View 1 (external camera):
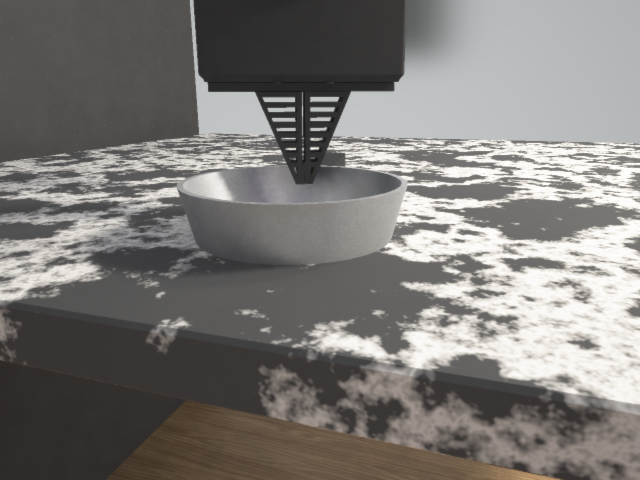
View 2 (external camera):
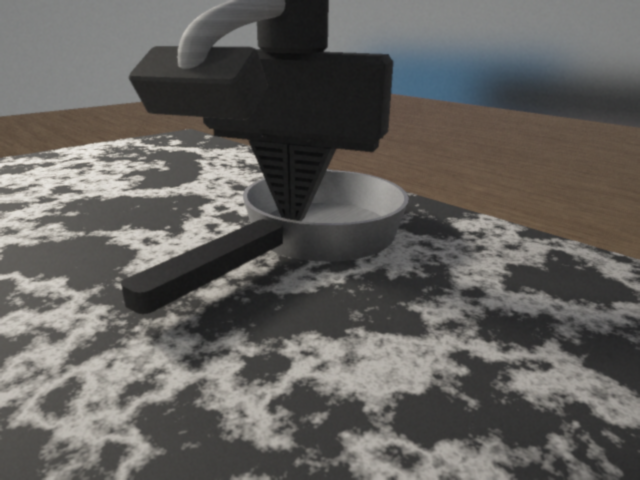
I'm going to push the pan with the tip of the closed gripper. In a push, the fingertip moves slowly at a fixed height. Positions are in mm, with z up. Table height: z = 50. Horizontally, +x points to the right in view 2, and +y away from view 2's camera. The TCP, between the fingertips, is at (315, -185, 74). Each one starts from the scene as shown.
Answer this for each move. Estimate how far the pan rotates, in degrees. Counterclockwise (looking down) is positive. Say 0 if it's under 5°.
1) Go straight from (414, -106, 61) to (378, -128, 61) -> 0
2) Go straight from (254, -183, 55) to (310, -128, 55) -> -34
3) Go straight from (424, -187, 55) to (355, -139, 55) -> 23
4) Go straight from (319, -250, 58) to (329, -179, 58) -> 0
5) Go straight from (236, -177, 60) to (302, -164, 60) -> 0
